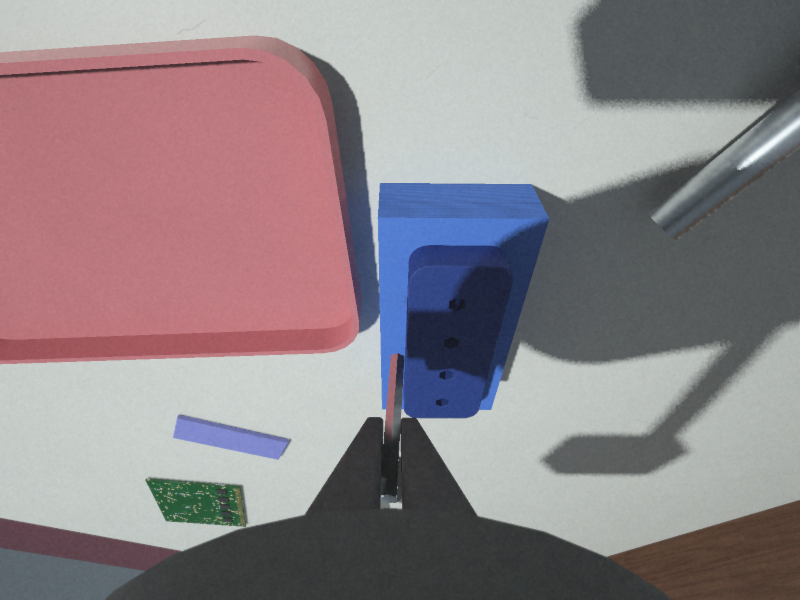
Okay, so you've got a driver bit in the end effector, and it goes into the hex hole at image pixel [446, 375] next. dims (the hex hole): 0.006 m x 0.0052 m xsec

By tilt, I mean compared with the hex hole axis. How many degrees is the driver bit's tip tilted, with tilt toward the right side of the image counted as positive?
3°
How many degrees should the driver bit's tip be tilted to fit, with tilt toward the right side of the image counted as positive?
-3°
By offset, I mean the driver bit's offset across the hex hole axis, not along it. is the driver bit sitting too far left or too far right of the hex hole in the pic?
too far left
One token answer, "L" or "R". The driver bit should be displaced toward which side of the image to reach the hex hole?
R
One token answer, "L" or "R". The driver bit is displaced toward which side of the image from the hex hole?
L
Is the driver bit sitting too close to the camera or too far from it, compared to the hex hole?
Too close
